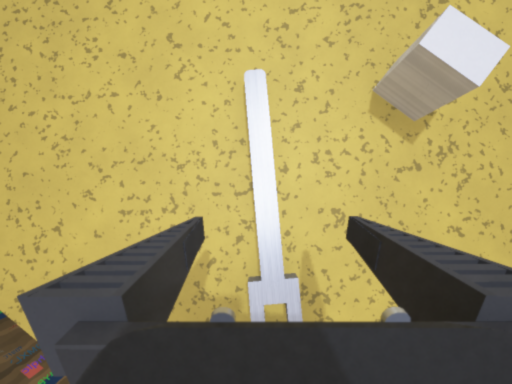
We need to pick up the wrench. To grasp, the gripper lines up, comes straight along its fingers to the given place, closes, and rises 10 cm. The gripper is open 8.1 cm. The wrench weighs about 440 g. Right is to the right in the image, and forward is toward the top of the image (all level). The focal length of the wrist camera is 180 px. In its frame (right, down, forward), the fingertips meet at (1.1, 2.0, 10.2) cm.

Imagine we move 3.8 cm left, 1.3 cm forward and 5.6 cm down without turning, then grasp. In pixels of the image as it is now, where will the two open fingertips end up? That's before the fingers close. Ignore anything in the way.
(179, 205) and (271, 204)

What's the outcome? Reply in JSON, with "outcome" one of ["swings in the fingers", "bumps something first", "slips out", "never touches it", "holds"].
{"outcome": "bumps something first"}
